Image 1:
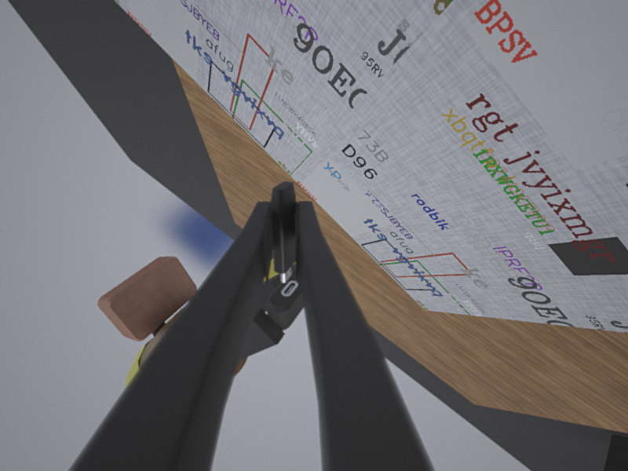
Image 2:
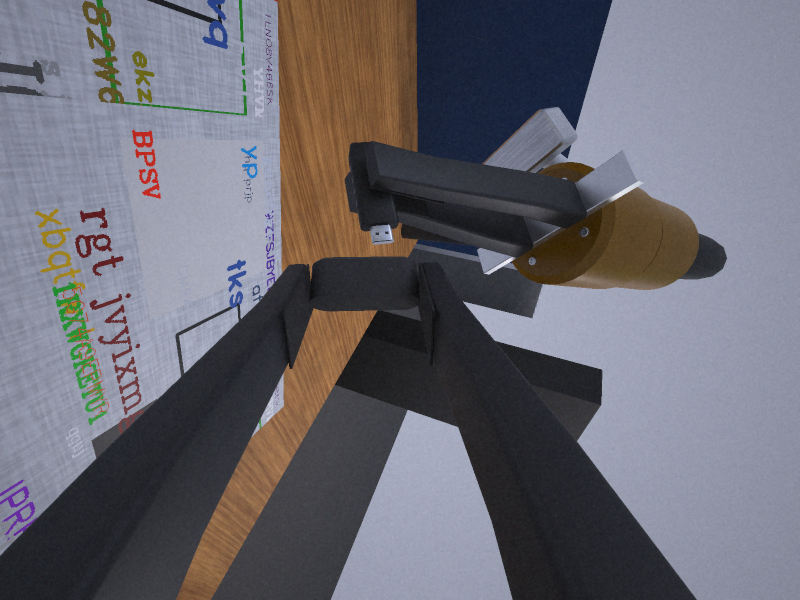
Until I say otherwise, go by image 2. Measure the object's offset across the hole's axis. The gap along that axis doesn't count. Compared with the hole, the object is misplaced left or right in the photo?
Right
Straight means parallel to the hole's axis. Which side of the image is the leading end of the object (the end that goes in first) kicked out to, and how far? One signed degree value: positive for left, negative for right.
-9°
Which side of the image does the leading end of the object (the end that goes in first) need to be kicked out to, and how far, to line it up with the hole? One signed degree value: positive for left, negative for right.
9°
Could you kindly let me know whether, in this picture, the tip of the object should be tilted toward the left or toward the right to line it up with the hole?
The tip should be tilted toward the left.
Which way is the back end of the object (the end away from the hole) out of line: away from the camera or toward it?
Toward it
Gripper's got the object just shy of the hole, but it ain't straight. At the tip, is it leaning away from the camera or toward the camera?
Away
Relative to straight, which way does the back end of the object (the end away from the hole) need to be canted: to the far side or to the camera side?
Far side
